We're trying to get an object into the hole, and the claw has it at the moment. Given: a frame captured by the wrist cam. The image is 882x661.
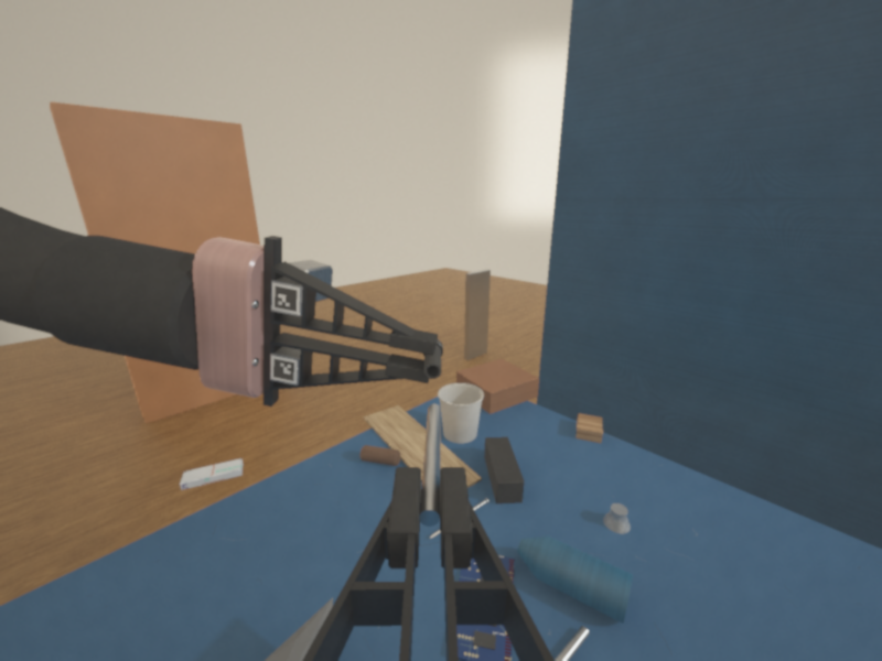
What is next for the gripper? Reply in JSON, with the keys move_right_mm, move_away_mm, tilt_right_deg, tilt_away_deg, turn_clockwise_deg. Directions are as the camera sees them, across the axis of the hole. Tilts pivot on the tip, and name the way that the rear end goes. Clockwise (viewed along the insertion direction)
{"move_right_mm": -0.8, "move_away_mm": -4.7, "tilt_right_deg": 2, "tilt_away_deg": 3, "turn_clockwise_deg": 0}
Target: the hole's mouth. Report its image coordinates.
(432, 371)
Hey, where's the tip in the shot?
(434, 409)
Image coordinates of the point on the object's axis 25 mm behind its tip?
(433, 441)
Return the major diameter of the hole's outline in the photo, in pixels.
13
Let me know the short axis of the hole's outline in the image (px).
12
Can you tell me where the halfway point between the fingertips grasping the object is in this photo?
(430, 483)
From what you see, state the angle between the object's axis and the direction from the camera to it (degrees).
29
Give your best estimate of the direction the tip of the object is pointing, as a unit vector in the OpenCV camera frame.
[0.01, -0.30, 0.96]
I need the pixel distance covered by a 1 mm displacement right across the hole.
1.9
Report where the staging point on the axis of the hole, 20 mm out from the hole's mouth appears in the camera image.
(432, 390)
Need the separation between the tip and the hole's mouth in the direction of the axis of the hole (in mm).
29.8
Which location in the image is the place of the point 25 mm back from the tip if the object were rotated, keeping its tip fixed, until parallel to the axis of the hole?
(434, 444)
